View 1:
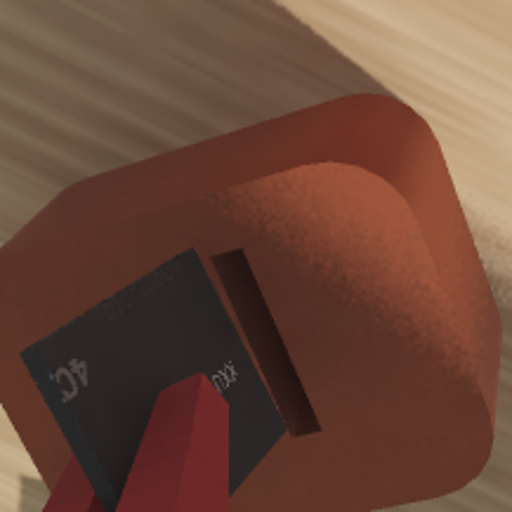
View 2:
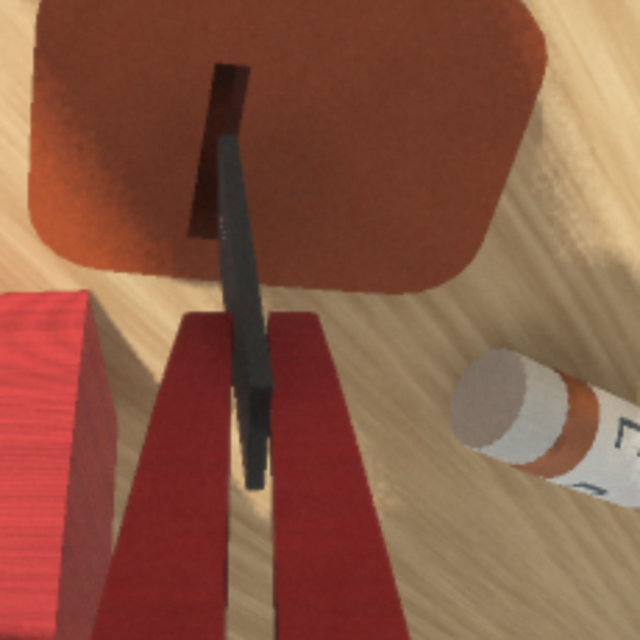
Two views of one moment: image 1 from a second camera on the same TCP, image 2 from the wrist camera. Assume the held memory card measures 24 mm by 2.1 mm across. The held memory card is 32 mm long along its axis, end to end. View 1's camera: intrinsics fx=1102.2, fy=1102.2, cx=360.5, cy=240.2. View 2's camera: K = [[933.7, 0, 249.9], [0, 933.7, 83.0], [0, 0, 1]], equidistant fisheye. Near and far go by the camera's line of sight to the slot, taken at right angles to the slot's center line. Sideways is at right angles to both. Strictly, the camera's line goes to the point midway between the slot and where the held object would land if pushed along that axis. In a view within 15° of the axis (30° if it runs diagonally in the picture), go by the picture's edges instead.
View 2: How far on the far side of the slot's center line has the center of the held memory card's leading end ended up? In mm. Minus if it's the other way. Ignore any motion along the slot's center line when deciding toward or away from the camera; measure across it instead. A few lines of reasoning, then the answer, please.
View 2: leading end at [227, 204], slot at [217, 157]
View 1: leading end at [234, 341], slot at [267, 346]
Let g be the gap along the axis, d the offset away from view 2's camera, and s the offset to the right in view 2
s ≈ 0.9 mm
In view 2 it looks 5.7 mm out along the axis: 0.58 g + 0.82 d - 0.01 s = 5.7
In view 1 it looks 1.1 mm out along the axis: 0.55 g - 0.49 d + 0.68 s = 1.1
Solving: g = 4.3 mm, d = 3.9 mm
Answer: 3.9
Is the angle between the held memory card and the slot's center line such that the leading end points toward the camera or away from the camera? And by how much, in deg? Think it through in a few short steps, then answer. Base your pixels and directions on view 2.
Leading end at [227, 204]
30 mm back along its center line: [256, 427]
If it were straight, that would be at [238, 396]
The difference has a component of 37.1 px away from the camera
At about 6.31 px/mm, that's 37.1 / 6.31 = 5.9 mm
Its back end leans asin(5.9 / 30) = 11° that way, so its leading end points toward the camera
Answer: 11 degrees toward
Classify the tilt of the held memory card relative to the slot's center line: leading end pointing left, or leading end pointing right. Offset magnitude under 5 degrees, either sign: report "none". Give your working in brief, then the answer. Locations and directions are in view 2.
Leading end at [227, 204]
30 mm back along its center line: [256, 427]
If it were straight, that would be at [238, 396]
The difference has a component of 17.0 px right
At about 10.23 px/mm, that's 17.0 / 10.23 = 1.7 mm
Its back end leans asin(1.7 / 30) = 3° that way, so its leading end points left
Answer: none
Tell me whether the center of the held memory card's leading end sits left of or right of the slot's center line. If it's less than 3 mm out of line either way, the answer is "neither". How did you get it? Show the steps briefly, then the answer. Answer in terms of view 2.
Leading end at [227, 204], slot at [217, 157]
Gap along the axis ≈ 4.3 mm
Pushed straight in, it lands at [225, 183]
Its miss has a component of 7.6 px right
Scale that way ≈ 8.15 px/mm
Offset = 7.6 / 8.15 = 0.9 mm
Answer: neither
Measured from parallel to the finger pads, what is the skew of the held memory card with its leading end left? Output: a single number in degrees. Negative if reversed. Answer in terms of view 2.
6
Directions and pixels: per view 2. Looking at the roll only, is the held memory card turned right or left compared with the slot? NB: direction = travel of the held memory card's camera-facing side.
left
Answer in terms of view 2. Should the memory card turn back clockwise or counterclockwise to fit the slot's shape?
clockwise
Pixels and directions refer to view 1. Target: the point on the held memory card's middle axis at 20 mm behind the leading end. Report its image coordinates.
[153, 412]
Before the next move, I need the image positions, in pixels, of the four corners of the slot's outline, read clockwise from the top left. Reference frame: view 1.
[210, 257], [241, 247], [322, 431], [292, 438]
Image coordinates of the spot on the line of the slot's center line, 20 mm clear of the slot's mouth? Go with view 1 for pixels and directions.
[223, 442]
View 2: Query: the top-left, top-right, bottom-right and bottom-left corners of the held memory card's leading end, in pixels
[218, 134], [236, 133], [234, 264], [218, 265]
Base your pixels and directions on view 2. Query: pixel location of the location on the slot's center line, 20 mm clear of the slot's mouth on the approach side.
[221, 267]
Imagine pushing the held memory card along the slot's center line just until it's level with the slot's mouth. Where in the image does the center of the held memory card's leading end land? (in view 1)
[243, 323]
